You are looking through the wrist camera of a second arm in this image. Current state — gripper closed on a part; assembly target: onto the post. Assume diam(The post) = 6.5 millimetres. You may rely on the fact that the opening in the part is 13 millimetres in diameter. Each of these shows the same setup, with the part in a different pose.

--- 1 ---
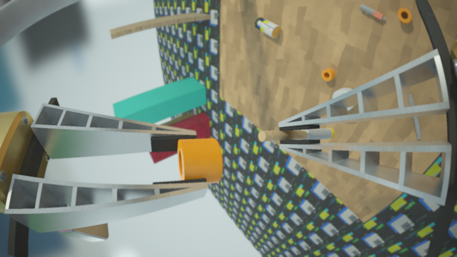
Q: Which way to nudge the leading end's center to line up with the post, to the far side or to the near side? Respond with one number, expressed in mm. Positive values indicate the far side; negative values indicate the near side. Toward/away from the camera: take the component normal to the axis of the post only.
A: -4.6
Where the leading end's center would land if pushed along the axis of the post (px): [258, 156]
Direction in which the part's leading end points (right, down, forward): [0.92, -0.02, 0.38]

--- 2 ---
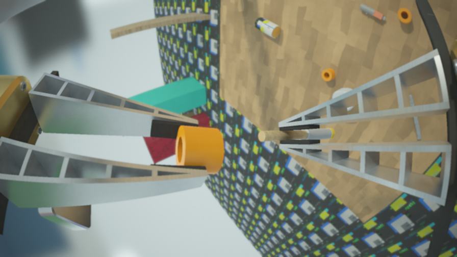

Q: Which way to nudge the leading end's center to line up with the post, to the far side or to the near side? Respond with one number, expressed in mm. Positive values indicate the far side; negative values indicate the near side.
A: -2.6
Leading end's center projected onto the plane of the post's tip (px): [259, 147]
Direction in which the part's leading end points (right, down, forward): [0.89, 0.08, 0.44]

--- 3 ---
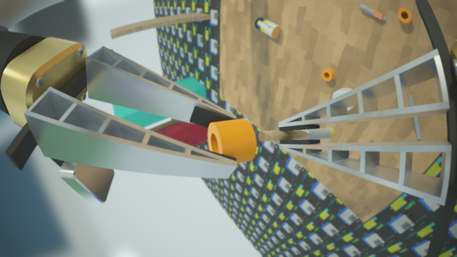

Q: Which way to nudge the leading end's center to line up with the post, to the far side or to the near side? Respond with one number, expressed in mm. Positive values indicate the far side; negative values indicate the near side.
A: 0.7
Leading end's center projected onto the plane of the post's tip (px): [262, 139]
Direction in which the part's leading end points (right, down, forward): [0.92, -0.13, 0.36]

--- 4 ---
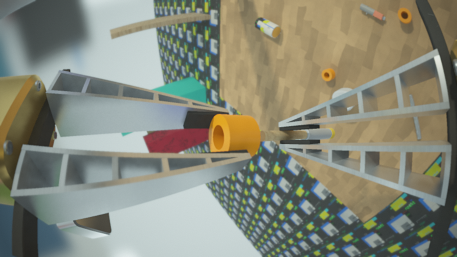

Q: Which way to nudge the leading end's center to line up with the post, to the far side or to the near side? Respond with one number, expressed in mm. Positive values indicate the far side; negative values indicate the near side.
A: 0.0
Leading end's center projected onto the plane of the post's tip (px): [261, 136]
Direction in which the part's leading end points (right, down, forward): [0.86, 0.00, 0.50]

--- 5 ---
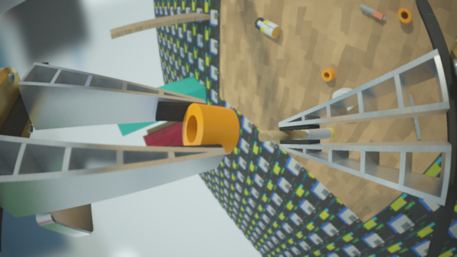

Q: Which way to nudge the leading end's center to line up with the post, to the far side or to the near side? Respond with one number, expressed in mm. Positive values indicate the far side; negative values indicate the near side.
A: 3.0
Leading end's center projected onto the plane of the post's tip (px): [265, 130]
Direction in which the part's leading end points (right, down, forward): [0.82, 0.06, 0.57]

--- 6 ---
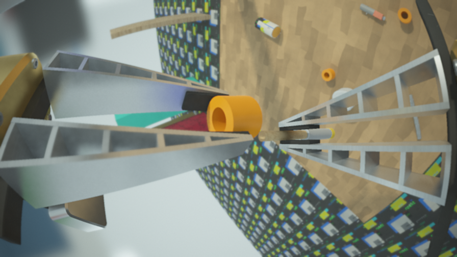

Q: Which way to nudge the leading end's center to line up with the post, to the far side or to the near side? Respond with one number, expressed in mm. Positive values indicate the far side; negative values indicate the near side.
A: 2.7
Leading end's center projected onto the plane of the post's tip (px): [264, 118]
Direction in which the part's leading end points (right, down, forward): [0.81, -0.11, 0.57]
